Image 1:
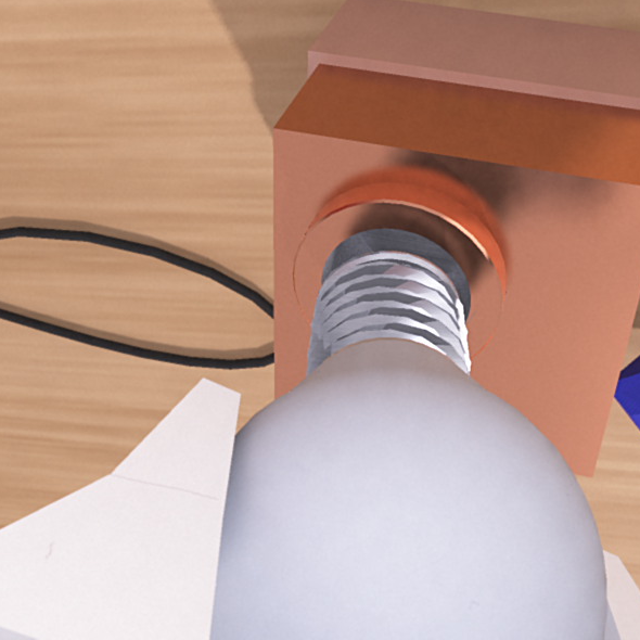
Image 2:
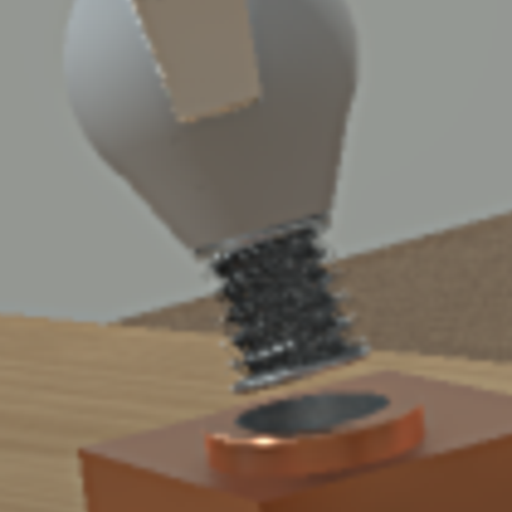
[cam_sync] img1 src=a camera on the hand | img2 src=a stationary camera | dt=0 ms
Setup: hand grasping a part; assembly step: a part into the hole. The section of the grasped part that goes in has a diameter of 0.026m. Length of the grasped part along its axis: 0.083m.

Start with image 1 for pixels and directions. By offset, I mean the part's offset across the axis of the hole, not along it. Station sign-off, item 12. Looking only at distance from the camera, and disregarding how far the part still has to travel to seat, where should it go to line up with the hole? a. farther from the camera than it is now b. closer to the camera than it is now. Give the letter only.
a
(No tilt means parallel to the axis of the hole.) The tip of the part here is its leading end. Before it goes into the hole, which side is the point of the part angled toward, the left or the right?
It's angled toward the left.
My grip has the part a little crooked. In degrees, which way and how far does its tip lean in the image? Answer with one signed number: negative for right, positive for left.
11°
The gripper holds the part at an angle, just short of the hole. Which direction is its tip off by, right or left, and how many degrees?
Left, 11 degrees
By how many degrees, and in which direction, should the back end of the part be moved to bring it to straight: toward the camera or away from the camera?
6°, away from the camera
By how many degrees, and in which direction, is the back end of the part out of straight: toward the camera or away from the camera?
6°, toward the camera
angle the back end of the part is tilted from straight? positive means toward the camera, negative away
+6°
